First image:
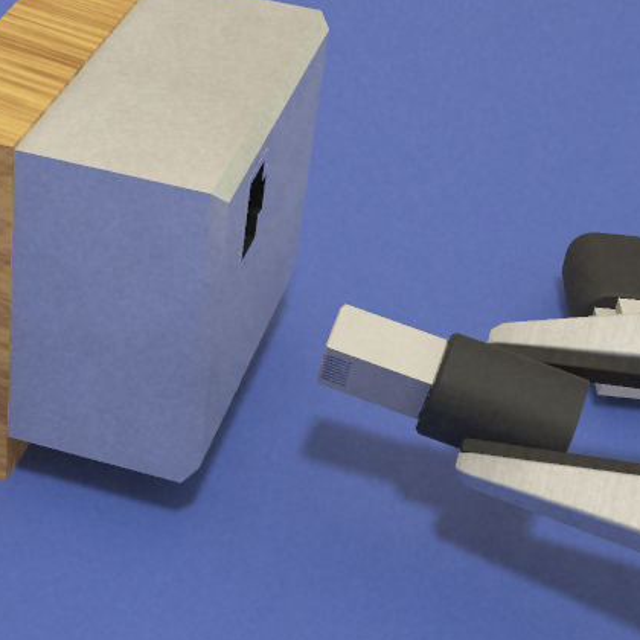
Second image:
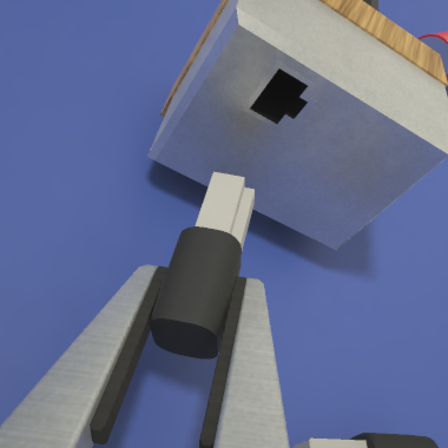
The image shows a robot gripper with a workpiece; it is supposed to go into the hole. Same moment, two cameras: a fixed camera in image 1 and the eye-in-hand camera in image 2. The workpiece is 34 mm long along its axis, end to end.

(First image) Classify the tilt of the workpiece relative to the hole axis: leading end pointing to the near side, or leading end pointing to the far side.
near side

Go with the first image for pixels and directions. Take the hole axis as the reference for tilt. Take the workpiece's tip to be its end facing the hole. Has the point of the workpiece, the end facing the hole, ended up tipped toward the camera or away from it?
Toward the camera

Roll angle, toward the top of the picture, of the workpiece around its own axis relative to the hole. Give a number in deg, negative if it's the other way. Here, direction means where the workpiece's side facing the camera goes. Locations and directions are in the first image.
-27

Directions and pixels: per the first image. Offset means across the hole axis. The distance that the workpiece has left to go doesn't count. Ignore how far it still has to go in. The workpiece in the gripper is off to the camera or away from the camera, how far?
Away from the camera, 11 mm.

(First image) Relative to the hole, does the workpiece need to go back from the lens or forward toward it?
Forward toward the lens, 11 mm.

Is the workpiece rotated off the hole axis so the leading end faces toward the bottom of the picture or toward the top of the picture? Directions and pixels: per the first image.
up

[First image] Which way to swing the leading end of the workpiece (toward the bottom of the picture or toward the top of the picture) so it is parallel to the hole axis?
down

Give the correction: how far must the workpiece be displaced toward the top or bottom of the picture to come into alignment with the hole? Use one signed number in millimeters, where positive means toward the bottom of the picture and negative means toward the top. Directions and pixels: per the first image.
-15 mm

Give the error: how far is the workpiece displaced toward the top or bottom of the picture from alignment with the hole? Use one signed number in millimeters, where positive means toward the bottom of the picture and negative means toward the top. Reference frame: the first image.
+15 mm
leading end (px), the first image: [328, 344]
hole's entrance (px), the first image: [252, 211]
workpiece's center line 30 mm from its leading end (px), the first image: [540, 420]
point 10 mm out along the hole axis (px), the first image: [326, 228]
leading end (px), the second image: [229, 191]
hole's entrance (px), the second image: [278, 97]
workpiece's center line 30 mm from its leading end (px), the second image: [190, 319]
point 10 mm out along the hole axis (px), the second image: [273, 126]
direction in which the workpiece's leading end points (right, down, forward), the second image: [0.17, -0.76, 0.63]
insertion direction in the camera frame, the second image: [0.10, -0.70, 0.71]
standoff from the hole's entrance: 13 mm
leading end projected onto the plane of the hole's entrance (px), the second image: [238, 153]
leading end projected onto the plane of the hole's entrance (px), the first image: [239, 323]

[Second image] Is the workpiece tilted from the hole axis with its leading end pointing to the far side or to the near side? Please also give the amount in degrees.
near side, 7 degrees

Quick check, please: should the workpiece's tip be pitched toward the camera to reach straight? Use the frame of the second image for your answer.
No
